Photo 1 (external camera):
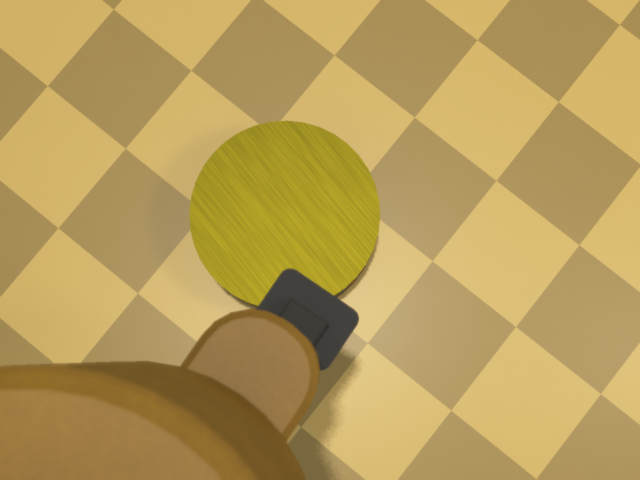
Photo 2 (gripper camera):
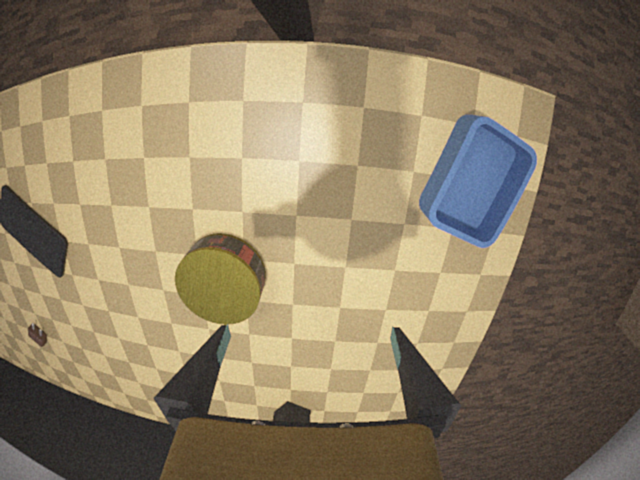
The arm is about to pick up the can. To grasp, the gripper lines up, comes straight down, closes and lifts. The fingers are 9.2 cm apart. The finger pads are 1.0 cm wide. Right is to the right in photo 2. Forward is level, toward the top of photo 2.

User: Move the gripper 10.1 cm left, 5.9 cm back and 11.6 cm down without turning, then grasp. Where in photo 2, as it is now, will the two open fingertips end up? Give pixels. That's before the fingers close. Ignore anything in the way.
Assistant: (176, 292) and (260, 296)

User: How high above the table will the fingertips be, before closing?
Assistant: 1.7 cm

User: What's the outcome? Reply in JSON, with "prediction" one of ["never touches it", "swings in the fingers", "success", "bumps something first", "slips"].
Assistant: {"prediction": "bumps something first"}

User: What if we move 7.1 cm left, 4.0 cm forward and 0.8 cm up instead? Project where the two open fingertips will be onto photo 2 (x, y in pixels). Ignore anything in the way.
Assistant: (102, 273) and (253, 280)

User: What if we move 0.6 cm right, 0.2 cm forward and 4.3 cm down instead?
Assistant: (253, 287) and (388, 287)

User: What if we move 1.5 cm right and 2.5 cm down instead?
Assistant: (261, 305) and (406, 305)

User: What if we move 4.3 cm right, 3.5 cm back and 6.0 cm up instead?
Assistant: (299, 457) and (472, 443)

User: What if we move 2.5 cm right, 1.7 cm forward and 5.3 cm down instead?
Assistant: (280, 260) and (414, 260)

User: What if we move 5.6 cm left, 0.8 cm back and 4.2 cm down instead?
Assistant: (175, 294) and (298, 299)

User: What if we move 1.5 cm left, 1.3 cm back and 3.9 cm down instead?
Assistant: (226, 306) and (357, 308)

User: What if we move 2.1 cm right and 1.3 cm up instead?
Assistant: (261, 349) and (431, 346)
